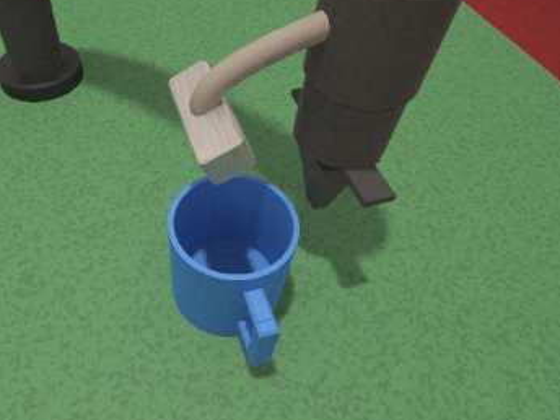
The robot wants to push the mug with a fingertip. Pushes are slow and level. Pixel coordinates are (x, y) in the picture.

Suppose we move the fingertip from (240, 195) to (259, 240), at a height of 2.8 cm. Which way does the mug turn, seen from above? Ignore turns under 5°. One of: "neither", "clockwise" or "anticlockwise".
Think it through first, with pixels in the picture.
In the picture, it goes mostly down.
The center of mass is at (231, 268).
The push's line passes right of the center of mass.
Pushing down, right of the center of mass, turns it clockwise.
Answer: clockwise
